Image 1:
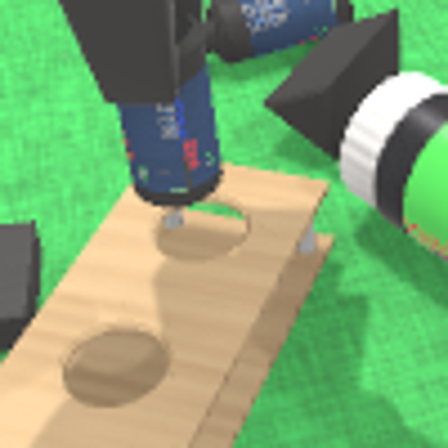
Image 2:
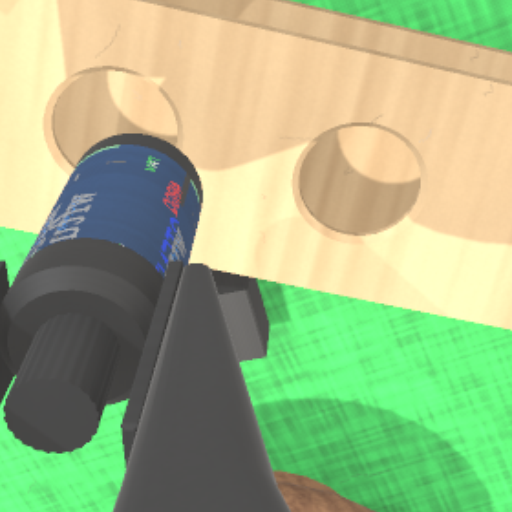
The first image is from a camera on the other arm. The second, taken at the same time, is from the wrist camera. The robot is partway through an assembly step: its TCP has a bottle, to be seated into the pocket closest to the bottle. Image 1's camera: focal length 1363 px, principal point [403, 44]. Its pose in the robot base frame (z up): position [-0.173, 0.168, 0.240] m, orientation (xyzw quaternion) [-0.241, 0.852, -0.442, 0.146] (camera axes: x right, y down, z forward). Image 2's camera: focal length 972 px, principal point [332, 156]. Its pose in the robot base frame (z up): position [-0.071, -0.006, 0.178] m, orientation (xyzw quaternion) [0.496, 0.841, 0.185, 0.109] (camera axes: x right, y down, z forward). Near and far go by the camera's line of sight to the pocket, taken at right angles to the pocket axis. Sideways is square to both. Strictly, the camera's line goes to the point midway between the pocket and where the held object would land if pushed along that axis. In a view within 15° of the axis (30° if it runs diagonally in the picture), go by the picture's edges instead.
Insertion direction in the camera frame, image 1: [0.04, 0.82, 0.57]
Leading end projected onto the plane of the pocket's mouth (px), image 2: [160, 136]
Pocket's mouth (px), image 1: [199, 226]
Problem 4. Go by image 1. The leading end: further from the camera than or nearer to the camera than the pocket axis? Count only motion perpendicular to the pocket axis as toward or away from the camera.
Nearer
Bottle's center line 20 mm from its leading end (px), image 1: [167, 114]
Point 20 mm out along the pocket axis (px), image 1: [189, 161]
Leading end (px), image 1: [179, 184]
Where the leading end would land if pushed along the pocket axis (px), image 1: [190, 250]
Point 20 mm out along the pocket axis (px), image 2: [87, 182]
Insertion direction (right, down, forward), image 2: [0.00, -0.42, 0.91]
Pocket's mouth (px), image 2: [113, 132]
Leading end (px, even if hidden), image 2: [139, 187]
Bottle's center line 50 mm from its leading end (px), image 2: [61, 389]
